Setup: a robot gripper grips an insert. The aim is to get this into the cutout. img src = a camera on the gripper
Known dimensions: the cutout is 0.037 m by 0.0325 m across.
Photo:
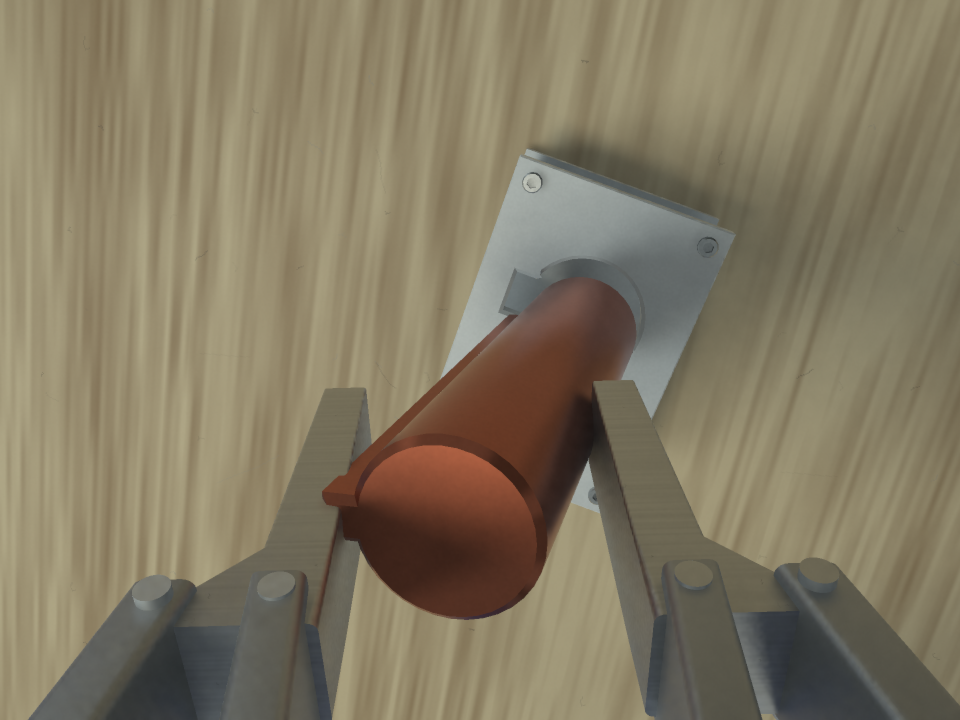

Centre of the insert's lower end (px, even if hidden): (581, 330)
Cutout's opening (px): (581, 318)
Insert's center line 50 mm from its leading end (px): (539, 391)
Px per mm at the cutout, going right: 3.7

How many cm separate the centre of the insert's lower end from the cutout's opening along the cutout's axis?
Hard to tell from nearly end-on: roughly 0.00 to 2.30 cm. A side view would settle it.
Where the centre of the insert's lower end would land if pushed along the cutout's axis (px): (581, 318)
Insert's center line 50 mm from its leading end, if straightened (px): (581, 394)
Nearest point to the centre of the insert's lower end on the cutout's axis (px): (581, 330)

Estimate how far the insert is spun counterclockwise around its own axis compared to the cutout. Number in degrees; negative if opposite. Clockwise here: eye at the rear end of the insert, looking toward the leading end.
21

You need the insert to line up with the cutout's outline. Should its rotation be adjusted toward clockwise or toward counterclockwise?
It should be adjusted toward clockwise.

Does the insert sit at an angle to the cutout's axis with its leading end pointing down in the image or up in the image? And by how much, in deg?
0 deg

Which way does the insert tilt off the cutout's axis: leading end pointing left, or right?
Right

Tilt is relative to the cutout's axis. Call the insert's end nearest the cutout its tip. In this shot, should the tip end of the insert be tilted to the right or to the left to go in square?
It should be tilted to the left.

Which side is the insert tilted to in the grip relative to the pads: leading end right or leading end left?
Right
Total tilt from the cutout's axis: 10 deg
